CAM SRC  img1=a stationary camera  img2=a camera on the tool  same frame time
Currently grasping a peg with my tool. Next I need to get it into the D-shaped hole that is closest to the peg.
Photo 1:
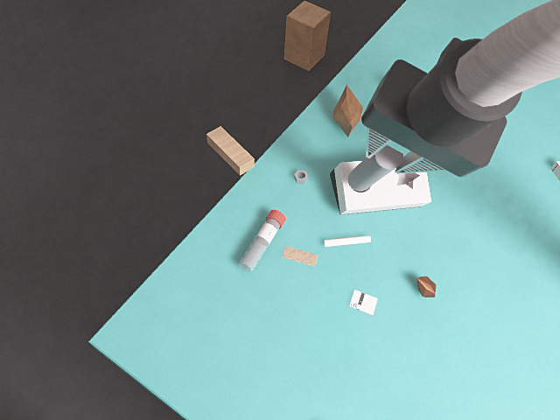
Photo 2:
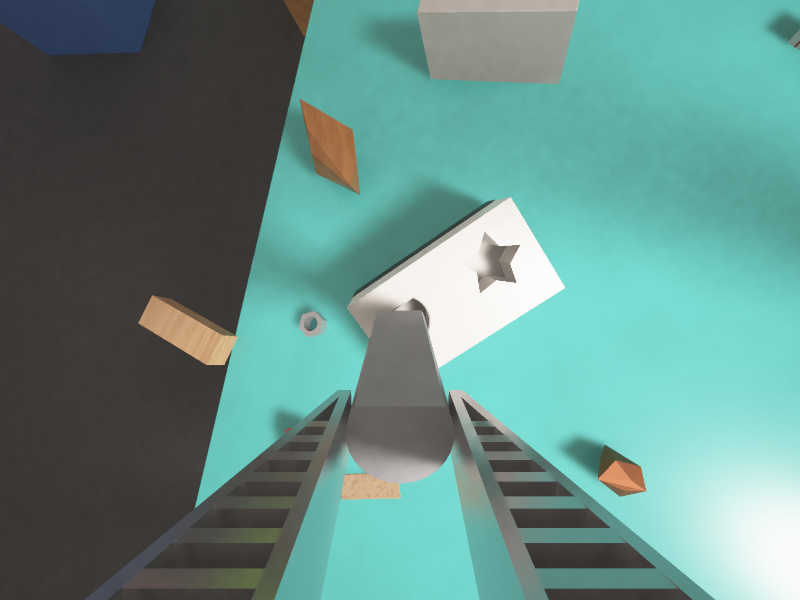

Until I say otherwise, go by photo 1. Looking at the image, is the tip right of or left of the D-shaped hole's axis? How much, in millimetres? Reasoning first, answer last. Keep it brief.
Tip at (359, 179), D-shaped hole at (360, 180)
Gap along the axis ≈ 5.1 mm
Pushed straight in, it lands at (358, 180)
Its miss has a component of 1.7 px left
Scale that way ≈ 0.69 px/mm
Offset = 1.7 / 0.69 = 2.5 mm
=> left, 2.5 mm
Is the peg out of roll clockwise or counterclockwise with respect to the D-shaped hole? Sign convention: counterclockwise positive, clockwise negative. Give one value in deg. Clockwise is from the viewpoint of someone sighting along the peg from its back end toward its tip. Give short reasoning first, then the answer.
Across its tip, its midline runs from (349, 174) to (369, 185)
Matched to the D-shaped hole, that would run from (348, 180) to (370, 178)
So it's rolled about 34° clockwise
=> -34
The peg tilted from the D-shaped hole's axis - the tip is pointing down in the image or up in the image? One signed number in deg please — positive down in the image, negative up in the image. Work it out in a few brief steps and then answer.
Tip at (359, 179)
50 mm back along its center line: (369, 171)
If it were straight, that would be at (369, 171)
The difference has a component of 0.0 px down in the image
At about 0.75 px/mm, that's 0.0 / 0.75 = 0.0 mm
Its back end leans asin(0.0 / 50) = 0° that way
=> 0
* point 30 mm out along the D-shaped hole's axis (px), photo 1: (366, 176)
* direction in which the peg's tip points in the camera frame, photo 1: [-0.10, 0.15, 0.98]
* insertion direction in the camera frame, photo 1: [-0.10, 0.15, 0.98]
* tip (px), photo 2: (399, 324)
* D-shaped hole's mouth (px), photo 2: (403, 321)
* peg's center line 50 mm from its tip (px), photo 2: (399, 350)
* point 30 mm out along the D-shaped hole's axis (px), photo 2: (404, 334)
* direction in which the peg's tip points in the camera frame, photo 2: [0.00, -0.20, 0.98]
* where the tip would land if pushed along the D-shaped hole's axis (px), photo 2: (399, 322)
